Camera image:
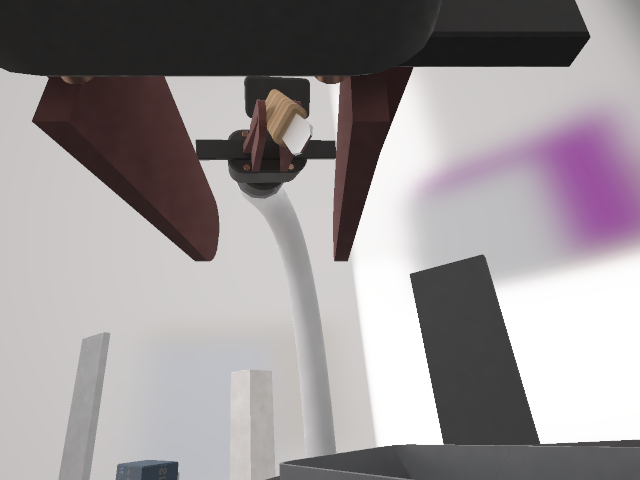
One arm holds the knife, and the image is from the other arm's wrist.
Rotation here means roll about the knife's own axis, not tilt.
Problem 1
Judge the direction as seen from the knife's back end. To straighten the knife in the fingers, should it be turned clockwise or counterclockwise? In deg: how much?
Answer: Clockwise, 30 deg
